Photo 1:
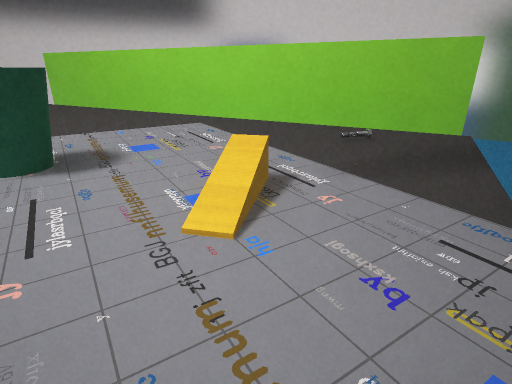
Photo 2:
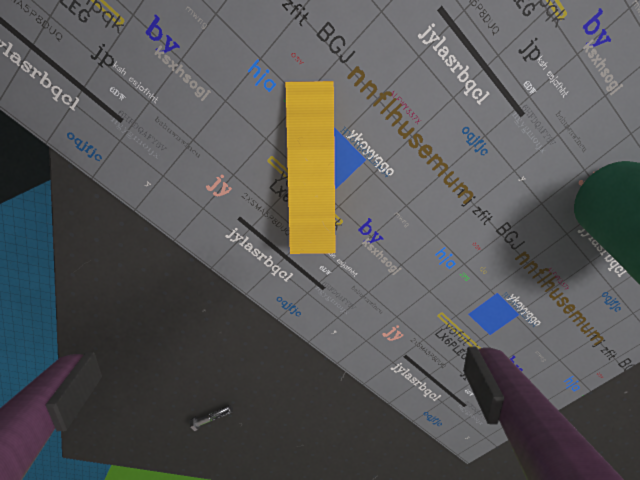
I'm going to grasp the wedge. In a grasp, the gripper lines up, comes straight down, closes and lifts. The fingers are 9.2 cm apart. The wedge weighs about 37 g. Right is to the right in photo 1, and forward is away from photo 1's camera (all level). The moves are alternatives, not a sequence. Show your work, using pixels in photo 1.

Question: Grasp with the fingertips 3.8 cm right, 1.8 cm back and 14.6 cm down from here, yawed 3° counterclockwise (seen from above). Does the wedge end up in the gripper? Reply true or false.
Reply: Open fingertips: (235, 183) and (399, 193)
Their height above the table: 1.1 cm
Way in: a finger hits the wedge at (235, 171).
Answer: false

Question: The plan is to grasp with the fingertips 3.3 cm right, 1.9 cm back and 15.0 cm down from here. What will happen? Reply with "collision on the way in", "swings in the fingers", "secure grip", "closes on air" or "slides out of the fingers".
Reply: Open fingertips: (227, 188) and (389, 201)
Their height above the table: 0.7 cm
Way in: a finger hits the wedge at (227, 170).
Answer: collision on the way in

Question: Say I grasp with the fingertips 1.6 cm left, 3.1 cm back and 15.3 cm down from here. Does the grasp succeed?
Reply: Open fingertips: (140, 202) and (301, 217)
Their height above the table: 0.4 cm
Way in: clear.
The fingers overlap it by 0.8 cm from their tips.
Width at the pads: 2.5 cm
Once gripped, the pads press on it head-on.
Weight: about 37 g
Center of mass: (238, 177), 3.5 cm horizontally from the middle of where it's gripped
The pads can hold that.
Answer: Yes.

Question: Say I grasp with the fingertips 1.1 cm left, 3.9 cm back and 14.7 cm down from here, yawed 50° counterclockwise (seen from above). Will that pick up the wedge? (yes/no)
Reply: Open fingertips: (130, 231) and (289, 185)
Their height above the table: 1.0 cm
Way in: clear.
The fingers overlap it by 0.3 cm from their tips.
They only catch its edge, so the first finger pushes it aside.
Answer: no

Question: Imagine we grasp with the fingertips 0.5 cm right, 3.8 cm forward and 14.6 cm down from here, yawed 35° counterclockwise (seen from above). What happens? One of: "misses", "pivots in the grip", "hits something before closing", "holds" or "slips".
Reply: Open fingertips: (192, 169) and (308, 155)
Their height above the table: 1.1 cm
Way in: clear.
The fingers overlap it by 2.1 cm from their tips.
They meet a corner or a slope.
That's too steep for friction to hold.
Answer: slips

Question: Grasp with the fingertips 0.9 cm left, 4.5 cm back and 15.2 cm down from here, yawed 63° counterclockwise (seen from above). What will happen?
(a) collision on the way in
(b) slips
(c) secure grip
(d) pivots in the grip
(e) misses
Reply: Open fingertips: (144, 259) and (280, 192)
Their height above the table: 0.5 cm
Way in: clear.
The fingers overlap it by 0.8 cm from their tips.
They meet a corner or a slope.
That's too steep for friction to hold.
Answer: b
